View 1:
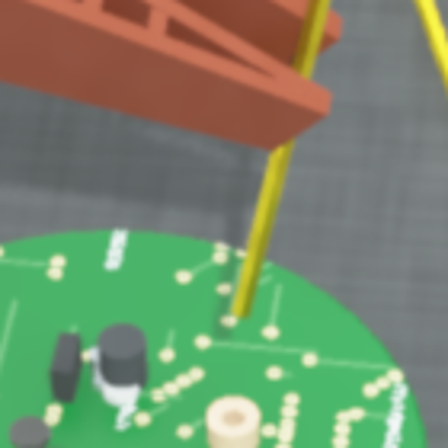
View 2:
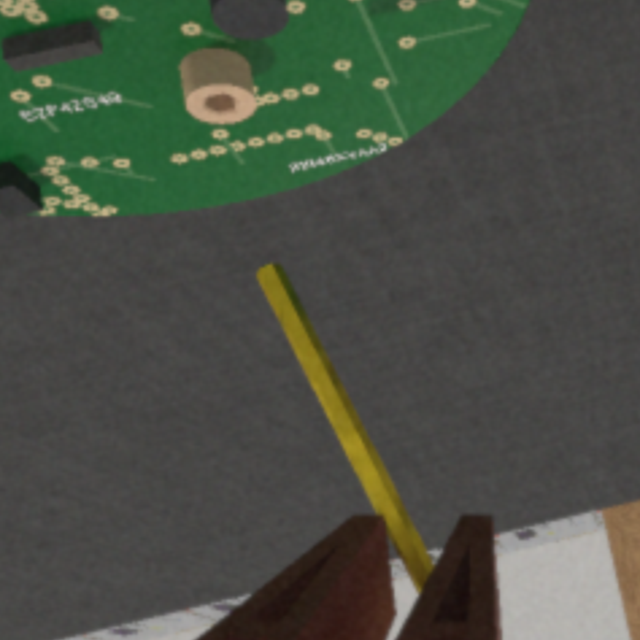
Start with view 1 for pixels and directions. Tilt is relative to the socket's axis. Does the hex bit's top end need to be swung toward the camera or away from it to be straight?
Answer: The top end needs to be swung toward the camera.

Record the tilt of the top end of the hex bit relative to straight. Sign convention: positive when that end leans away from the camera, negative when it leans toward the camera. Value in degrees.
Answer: 12°

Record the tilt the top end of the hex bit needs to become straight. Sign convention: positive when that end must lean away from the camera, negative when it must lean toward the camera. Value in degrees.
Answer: -12°

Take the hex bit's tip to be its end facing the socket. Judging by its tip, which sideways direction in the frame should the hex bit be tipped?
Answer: Right

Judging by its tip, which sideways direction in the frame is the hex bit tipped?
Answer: Left

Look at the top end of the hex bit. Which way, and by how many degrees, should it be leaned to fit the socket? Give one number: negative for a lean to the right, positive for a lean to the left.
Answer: +13°

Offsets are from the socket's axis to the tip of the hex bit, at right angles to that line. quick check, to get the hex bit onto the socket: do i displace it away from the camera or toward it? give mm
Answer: toward the camera, 1.4 mm

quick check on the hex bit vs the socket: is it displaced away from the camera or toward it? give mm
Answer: away from the camera, 1.4 mm

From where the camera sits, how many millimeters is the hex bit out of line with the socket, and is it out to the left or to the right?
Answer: 1.7 mm, to the right

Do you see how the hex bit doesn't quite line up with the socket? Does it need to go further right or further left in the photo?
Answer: It needs to go further left.

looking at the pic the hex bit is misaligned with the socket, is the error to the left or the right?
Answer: to the right
